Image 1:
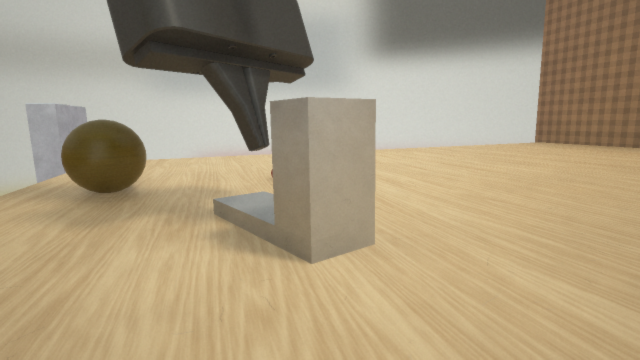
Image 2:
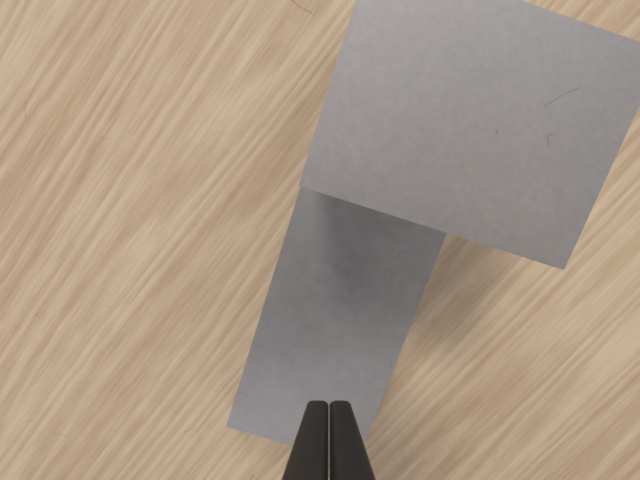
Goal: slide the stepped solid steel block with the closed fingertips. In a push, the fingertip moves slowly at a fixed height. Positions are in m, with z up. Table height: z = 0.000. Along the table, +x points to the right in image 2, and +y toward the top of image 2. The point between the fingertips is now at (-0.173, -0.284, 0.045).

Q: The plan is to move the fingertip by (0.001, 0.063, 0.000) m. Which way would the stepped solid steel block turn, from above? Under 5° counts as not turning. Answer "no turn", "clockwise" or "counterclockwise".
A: clockwise
